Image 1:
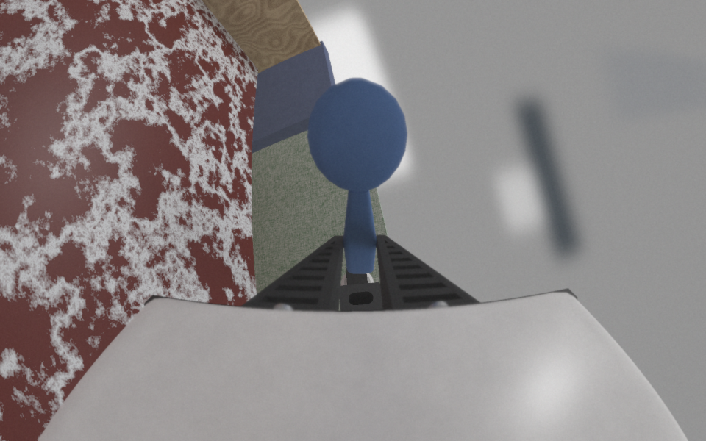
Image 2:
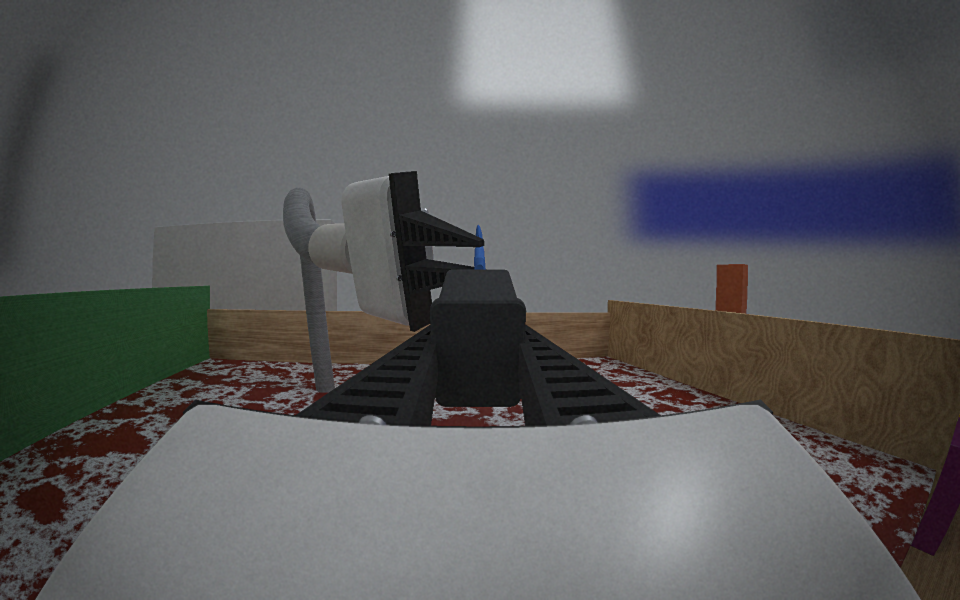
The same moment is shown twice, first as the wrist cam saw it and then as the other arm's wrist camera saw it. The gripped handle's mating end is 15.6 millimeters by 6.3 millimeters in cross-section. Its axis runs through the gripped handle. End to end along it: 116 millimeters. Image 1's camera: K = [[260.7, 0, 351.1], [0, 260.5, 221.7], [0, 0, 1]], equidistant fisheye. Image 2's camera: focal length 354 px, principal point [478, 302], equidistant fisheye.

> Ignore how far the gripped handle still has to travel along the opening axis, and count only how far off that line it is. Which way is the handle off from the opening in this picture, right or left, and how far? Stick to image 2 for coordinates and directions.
Right, 1.2 mm

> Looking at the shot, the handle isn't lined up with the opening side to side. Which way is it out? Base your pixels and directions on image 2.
Right

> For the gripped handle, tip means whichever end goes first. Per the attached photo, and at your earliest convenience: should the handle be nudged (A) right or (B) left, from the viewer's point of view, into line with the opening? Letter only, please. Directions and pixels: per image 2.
B
